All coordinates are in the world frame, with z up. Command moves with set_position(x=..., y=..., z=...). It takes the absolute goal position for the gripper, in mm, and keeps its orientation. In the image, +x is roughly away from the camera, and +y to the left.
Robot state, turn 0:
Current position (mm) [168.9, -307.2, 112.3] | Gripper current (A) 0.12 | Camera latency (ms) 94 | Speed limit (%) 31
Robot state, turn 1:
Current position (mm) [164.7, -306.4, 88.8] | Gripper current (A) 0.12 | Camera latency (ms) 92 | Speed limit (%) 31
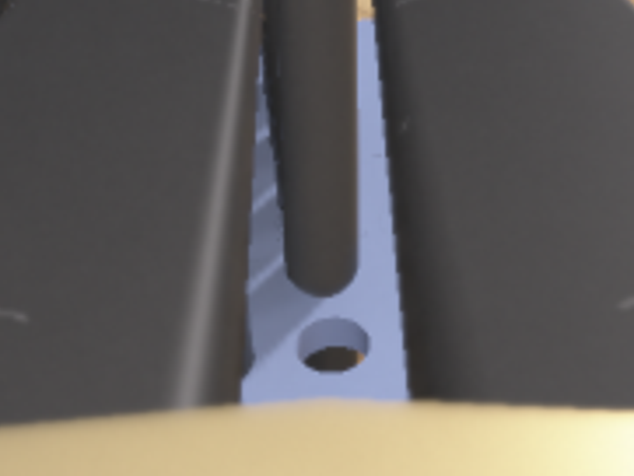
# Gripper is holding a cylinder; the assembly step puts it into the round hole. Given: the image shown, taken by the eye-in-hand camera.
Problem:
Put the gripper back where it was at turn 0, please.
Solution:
set_position(x=168.9, y=-307.2, z=112.3)
